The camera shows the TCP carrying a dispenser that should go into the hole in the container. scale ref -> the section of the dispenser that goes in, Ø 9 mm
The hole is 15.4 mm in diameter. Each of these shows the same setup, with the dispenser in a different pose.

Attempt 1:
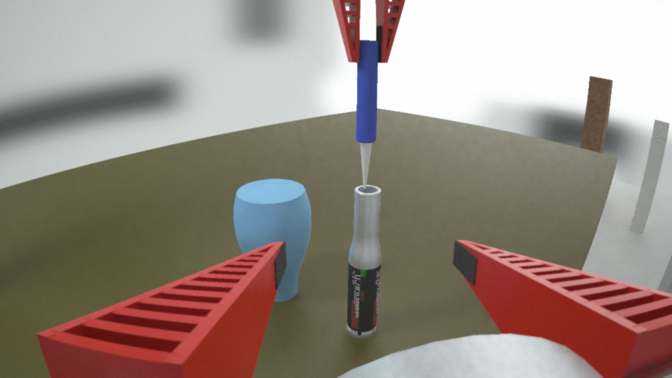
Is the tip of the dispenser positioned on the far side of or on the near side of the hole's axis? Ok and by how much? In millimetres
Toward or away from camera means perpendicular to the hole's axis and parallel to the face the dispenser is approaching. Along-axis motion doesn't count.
1.2 mm to the near side
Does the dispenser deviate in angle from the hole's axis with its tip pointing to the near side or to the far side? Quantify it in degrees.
0°

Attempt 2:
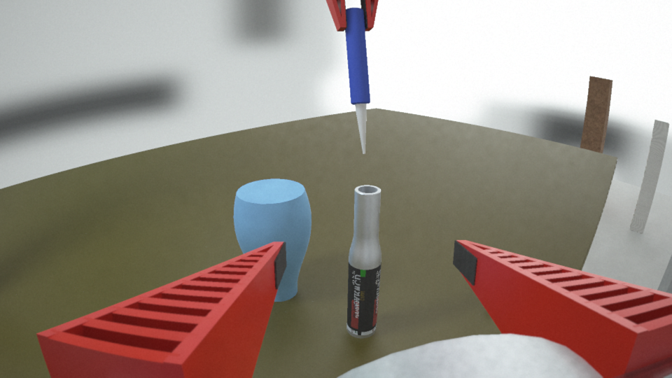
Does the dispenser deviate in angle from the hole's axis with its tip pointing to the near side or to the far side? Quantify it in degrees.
11° to the near side

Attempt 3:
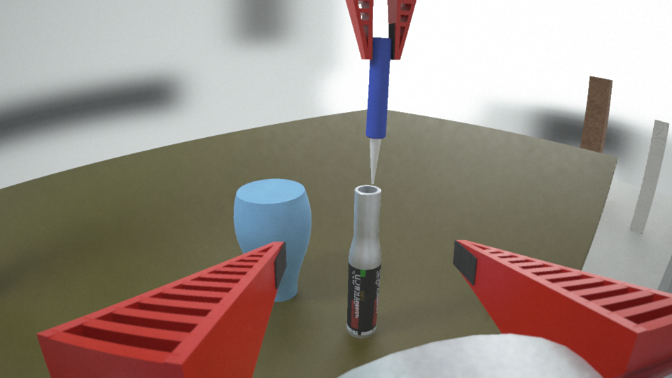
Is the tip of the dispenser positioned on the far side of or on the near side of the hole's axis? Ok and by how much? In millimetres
2.4 mm to the far side
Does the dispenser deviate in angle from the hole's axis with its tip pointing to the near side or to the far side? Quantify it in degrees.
1° to the near side

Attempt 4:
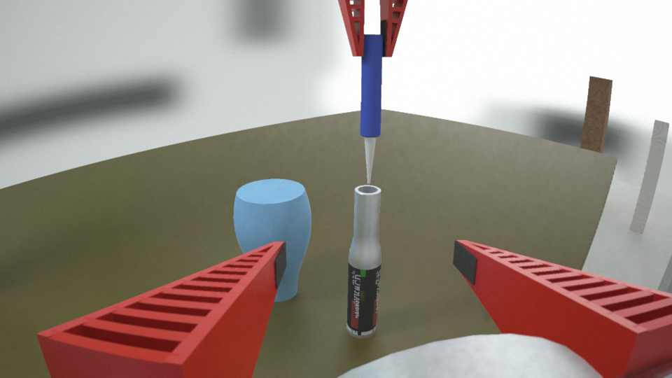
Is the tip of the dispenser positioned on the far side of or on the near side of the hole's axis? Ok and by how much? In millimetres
1.6 mm to the near side
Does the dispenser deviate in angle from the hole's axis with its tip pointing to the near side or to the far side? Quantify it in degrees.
0°

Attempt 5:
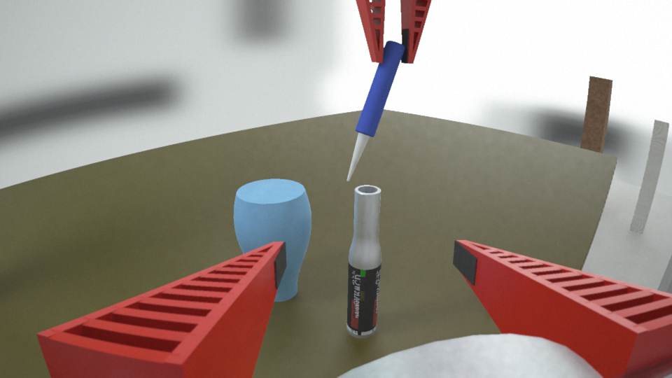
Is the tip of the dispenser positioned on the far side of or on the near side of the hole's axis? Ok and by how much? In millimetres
3.6 mm to the near side
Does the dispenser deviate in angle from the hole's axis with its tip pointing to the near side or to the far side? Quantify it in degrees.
12° to the near side

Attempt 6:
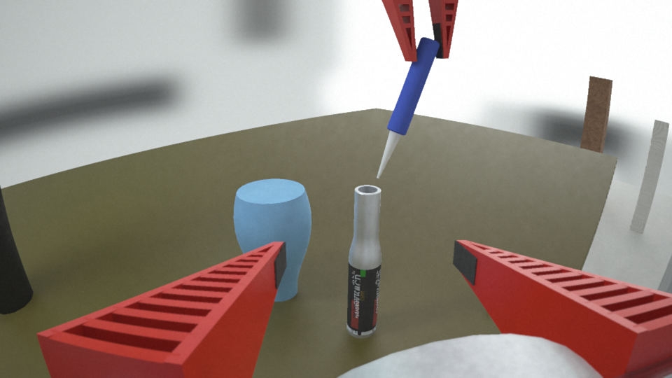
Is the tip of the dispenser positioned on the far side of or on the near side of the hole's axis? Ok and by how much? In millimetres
3.3 mm to the near side
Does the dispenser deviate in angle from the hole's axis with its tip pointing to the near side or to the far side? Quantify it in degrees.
7° to the near side

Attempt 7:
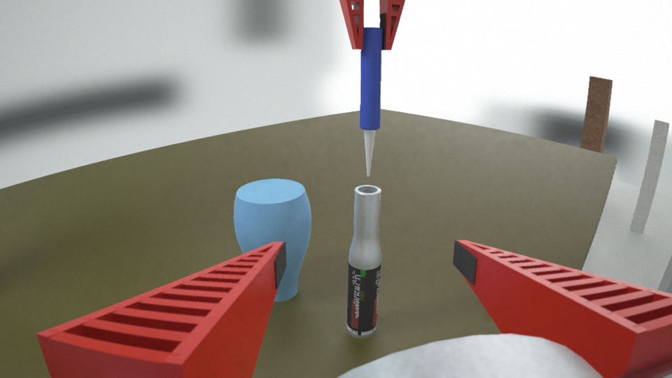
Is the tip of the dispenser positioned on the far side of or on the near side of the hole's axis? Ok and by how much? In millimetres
0.0 mm
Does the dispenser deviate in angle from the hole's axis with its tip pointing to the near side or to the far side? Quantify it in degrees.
0°
